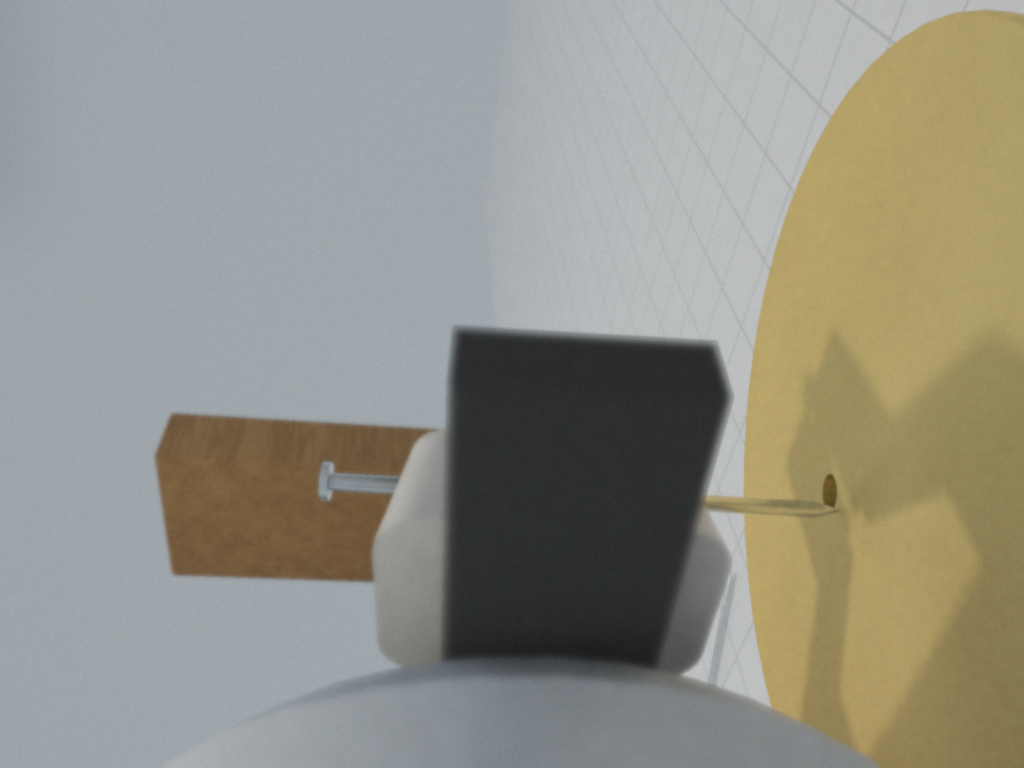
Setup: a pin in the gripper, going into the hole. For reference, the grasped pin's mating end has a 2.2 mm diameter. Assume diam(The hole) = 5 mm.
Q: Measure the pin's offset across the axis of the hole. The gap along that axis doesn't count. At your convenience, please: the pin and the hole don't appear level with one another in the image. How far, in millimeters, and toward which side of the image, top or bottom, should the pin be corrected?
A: Toward the top, 2 mm
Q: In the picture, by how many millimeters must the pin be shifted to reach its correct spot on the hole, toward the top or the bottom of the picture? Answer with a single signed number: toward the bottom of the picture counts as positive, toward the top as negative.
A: -2 mm
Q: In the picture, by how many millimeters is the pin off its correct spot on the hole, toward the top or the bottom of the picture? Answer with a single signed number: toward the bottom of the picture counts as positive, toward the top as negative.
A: +2 mm
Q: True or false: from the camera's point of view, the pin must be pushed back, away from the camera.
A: True
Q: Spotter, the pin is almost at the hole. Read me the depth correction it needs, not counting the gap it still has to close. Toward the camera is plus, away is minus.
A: -4 mm
